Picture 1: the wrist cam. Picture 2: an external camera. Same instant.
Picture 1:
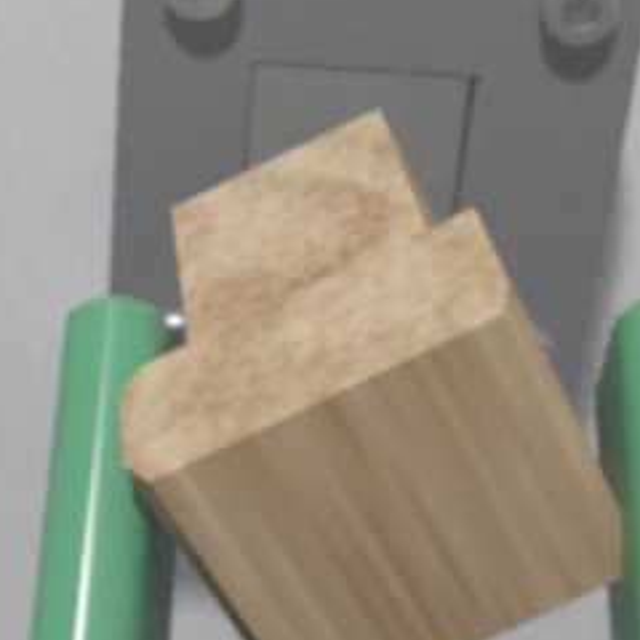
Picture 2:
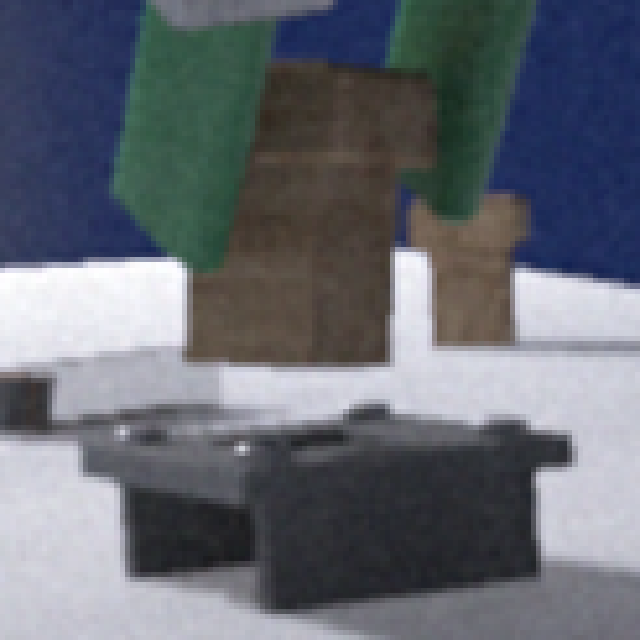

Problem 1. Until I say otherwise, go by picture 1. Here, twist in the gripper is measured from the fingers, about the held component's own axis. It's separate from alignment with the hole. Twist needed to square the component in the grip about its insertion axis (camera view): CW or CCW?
CW
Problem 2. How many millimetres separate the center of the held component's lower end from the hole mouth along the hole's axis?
8.3 mm
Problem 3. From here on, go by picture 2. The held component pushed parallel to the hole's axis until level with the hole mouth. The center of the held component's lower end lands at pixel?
(293, 443)
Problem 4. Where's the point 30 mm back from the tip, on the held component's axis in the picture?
(296, 77)
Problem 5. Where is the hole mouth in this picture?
(309, 439)
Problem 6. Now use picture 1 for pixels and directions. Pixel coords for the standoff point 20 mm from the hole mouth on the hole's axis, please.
(378, 310)
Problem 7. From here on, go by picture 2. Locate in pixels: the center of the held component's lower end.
(288, 365)
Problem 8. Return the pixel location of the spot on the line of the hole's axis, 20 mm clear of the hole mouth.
(298, 252)
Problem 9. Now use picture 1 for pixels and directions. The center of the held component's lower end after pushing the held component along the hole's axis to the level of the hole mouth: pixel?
(317, 192)
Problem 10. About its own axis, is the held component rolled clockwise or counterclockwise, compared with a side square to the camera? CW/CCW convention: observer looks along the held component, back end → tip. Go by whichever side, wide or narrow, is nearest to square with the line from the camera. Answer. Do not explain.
counterclockwise
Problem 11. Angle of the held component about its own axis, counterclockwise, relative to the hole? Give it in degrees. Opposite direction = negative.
30
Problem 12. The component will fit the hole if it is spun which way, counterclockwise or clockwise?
clockwise
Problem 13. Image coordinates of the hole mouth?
(356, 172)
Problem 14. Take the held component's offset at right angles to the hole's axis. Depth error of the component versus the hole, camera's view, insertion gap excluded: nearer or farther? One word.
farther
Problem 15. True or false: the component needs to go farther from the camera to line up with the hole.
False
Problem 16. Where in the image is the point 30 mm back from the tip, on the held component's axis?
(398, 516)
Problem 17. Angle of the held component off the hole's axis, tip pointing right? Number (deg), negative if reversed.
-5
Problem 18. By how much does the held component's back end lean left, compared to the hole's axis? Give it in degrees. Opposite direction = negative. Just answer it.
-5
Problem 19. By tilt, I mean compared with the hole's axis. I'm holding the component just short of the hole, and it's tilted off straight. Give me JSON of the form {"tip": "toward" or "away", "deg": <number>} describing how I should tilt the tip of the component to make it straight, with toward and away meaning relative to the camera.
{"tip": "away", "deg": 2}
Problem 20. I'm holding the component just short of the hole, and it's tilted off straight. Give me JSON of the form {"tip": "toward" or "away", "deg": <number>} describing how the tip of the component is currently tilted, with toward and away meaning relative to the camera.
{"tip": "toward", "deg": 2}
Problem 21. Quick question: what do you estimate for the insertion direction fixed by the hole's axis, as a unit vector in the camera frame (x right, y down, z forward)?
[-0.09, -0.42, 0.90]
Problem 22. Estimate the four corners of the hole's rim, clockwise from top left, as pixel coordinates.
(255, 65), (477, 80), (450, 272), (239, 262)
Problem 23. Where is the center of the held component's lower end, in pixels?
(323, 245)
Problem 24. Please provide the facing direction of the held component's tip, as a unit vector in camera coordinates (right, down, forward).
[-0.18, -0.43, 0.88]
